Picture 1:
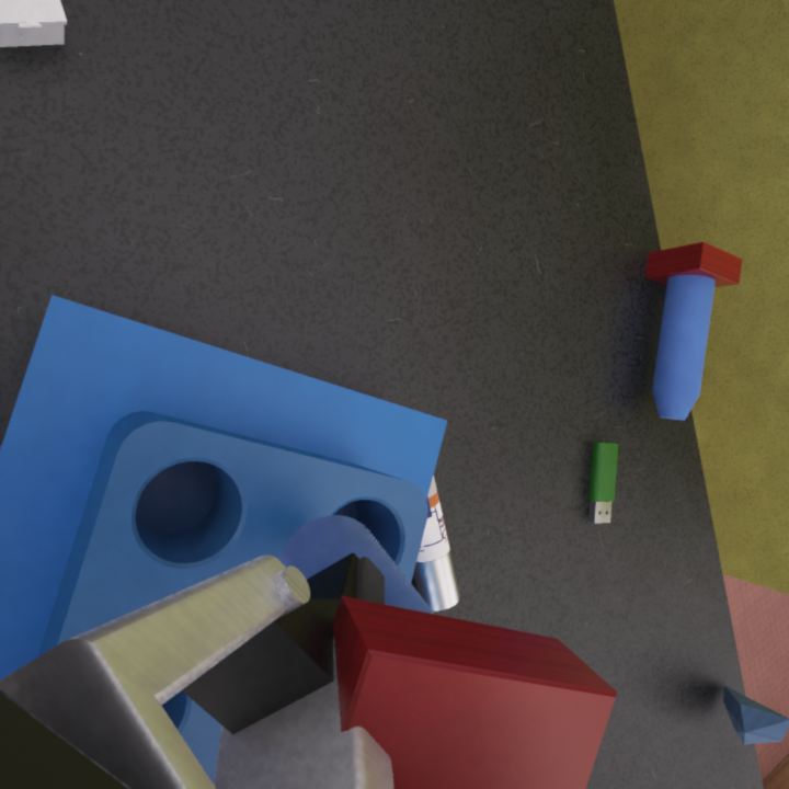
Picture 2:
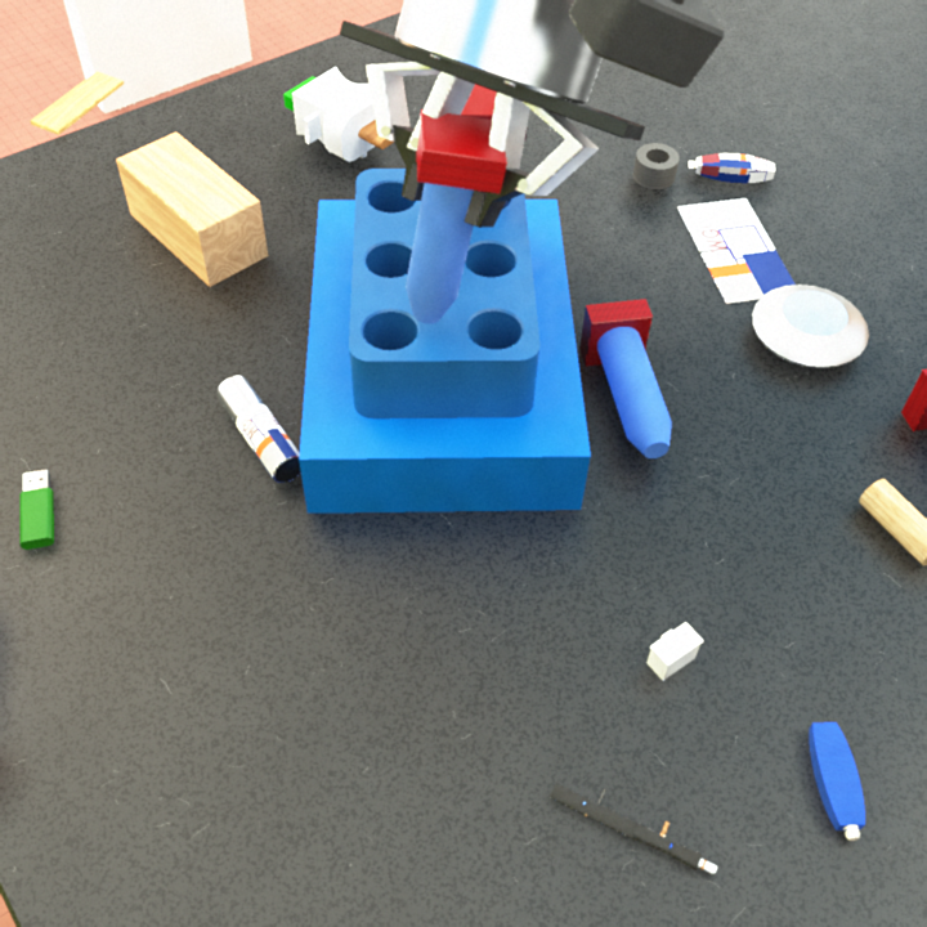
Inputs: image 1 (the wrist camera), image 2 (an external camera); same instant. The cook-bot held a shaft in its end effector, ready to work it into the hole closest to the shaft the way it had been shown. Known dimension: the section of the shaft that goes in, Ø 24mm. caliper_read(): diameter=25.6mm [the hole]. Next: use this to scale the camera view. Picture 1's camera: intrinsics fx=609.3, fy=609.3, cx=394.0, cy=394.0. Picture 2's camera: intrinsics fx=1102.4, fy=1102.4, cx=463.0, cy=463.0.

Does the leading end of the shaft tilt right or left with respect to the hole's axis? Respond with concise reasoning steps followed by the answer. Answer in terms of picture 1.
Leading end at x=320, y=543
50 mm back along its center line: x=368, y=637
If it were straight, that would be at x=417, y=611
The difference has a component of 47.9 px left
At about 4.9 px/mm, that's 47.9 / 4.9 = 9.8 mm
Its rear end leans asin(9.8 / 50) = 11° that way, so its leading end points right
=> right
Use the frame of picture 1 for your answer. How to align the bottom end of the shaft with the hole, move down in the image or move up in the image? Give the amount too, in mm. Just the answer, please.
4.7 mm down
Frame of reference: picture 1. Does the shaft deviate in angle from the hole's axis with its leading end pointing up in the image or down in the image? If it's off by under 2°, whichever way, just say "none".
up
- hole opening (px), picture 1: x=363, y=544
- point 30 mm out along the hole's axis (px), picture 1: x=416, y=576
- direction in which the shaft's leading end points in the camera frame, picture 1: [-0.29, -0.11, 0.95]
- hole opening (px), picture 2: x=390, y=329
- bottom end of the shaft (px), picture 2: x=426, y=315
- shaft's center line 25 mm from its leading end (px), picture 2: x=435, y=270
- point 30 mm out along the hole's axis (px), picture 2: x=388, y=281
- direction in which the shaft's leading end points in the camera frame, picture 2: [-0.19, 0.70, 0.69]
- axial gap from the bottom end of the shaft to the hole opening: 8.7 mm
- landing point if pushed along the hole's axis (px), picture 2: x=426, y=328
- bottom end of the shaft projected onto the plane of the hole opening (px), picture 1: x=308, y=535
